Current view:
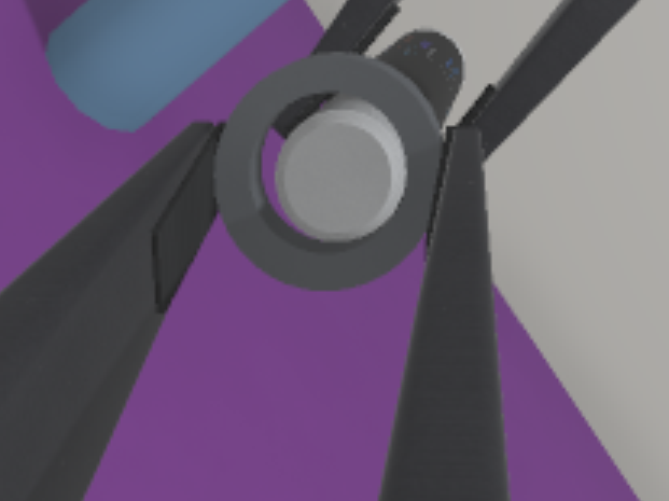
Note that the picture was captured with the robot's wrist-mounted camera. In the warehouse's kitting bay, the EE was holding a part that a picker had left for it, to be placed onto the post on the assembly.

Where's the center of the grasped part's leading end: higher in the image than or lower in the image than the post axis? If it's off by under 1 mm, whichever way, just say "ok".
Higher

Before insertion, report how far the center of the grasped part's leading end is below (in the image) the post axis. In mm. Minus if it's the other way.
-4.6

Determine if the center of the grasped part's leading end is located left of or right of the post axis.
Right
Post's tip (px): x=338, y=178
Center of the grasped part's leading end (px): x=336, y=163
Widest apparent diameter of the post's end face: 110 px
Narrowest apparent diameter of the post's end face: 106 px
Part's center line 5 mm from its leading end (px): x=330, y=170
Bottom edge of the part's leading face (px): x=334, y=277
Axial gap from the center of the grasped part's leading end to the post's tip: 11.0 mm
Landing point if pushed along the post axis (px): x=348, y=149
